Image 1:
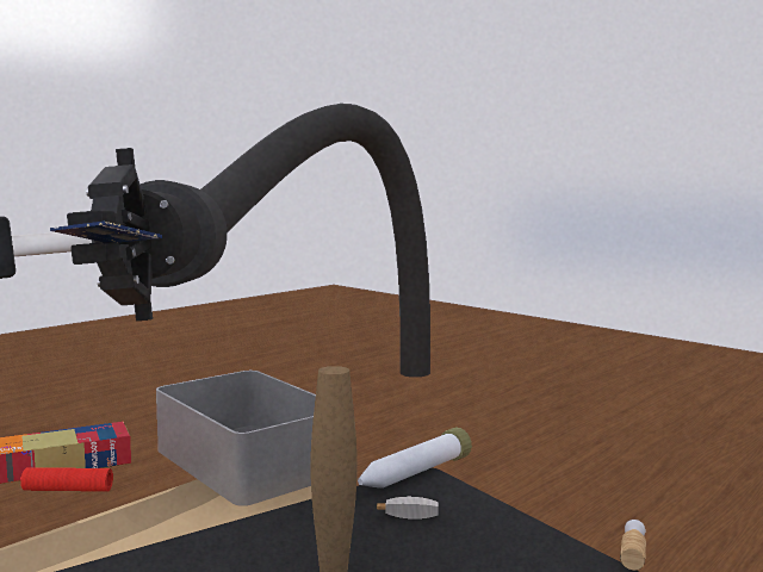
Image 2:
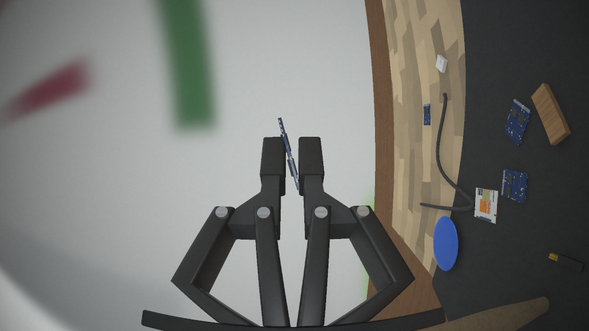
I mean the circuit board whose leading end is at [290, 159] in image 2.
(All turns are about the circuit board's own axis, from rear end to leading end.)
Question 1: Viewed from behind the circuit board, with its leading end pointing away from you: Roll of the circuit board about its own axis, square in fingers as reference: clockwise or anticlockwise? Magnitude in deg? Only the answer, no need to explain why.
anticlockwise, 15°
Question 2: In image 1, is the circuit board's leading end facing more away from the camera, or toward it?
toward
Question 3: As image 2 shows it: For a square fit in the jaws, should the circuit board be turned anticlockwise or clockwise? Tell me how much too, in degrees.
clockwise, 15°
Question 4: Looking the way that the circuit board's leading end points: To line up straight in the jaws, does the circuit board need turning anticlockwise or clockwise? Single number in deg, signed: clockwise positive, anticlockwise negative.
15
